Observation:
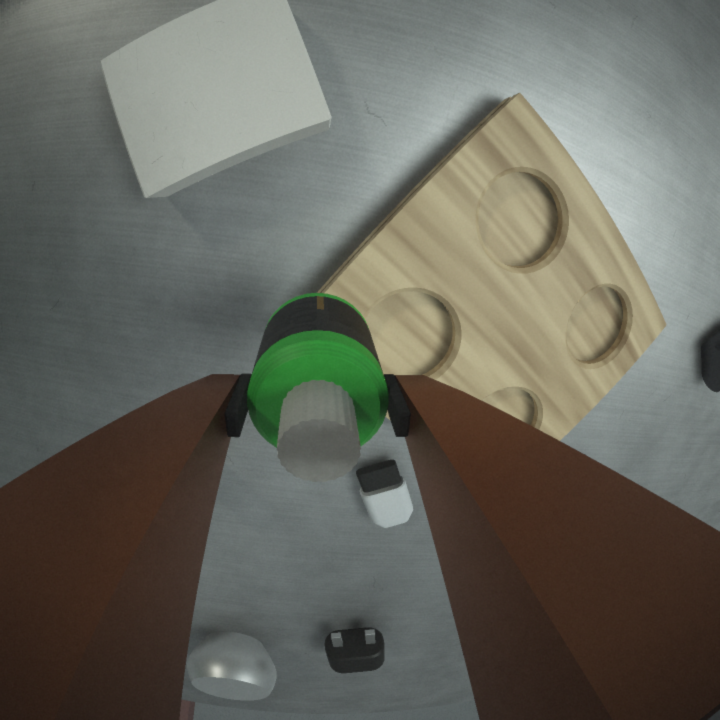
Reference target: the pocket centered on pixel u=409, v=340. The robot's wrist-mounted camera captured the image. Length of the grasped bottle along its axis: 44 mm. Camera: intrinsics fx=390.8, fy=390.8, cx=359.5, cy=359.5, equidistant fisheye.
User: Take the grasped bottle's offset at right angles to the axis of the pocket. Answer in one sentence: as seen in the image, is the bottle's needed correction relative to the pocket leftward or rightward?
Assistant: Its needed correction is rightward.

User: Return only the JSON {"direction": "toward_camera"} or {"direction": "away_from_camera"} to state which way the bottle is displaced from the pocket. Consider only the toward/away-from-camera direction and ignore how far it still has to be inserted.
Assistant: {"direction": "toward_camera"}

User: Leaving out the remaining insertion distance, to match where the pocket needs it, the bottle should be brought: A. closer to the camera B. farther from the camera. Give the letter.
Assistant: B

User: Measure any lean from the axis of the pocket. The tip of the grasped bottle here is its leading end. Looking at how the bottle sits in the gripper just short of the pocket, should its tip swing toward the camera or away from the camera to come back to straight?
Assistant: Its tip should swing 3° away from the camera.

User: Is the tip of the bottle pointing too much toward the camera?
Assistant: Yes
